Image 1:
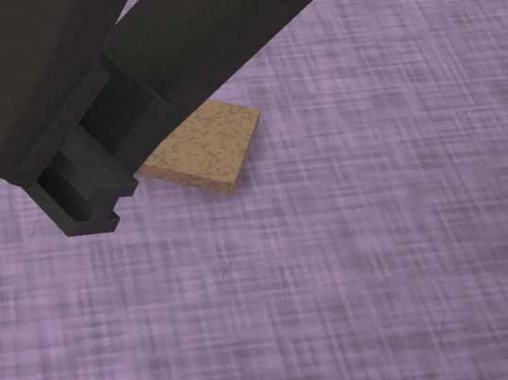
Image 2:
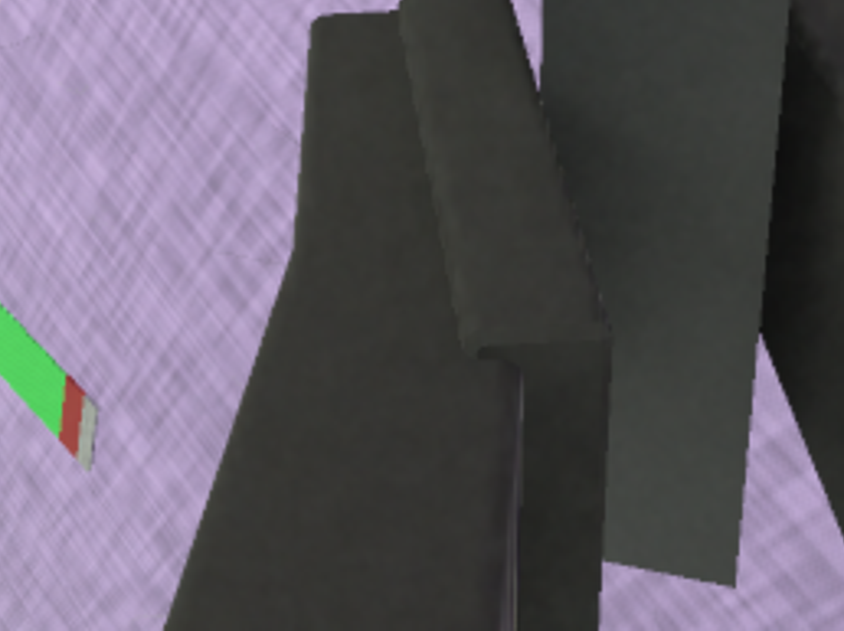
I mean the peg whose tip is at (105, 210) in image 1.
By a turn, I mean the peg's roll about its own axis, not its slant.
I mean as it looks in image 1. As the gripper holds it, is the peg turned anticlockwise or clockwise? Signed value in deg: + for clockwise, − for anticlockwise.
-17
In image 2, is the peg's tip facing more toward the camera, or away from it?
away
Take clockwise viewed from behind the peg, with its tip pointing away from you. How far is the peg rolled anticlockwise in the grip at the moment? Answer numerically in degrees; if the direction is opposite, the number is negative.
-17
